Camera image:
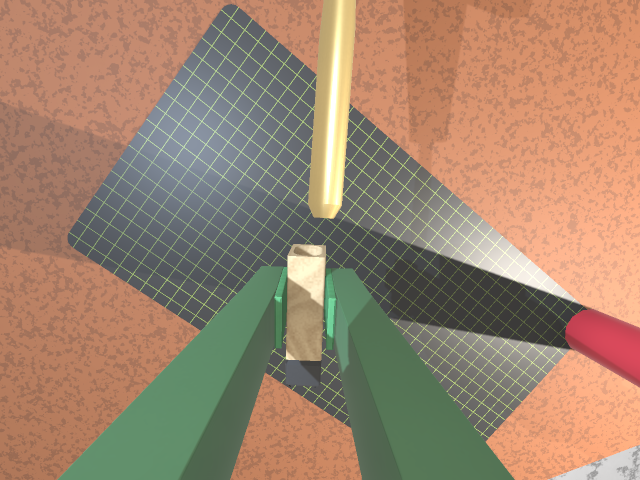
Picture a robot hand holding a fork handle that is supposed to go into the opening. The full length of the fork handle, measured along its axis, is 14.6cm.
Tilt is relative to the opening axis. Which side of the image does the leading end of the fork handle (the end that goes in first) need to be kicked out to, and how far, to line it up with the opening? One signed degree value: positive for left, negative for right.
-2°

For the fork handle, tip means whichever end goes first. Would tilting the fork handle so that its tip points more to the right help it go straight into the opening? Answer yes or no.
yes

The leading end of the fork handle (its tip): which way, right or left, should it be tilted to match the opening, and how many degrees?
Right, 2°

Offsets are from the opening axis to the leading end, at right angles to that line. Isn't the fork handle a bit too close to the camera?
Yes

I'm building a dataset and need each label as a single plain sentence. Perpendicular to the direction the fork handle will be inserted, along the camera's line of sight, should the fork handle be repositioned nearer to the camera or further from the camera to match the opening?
It should be repositioned further from the camera.

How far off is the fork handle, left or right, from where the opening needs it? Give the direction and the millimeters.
4.5 mm right

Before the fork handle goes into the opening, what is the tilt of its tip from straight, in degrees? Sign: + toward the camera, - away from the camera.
+8°
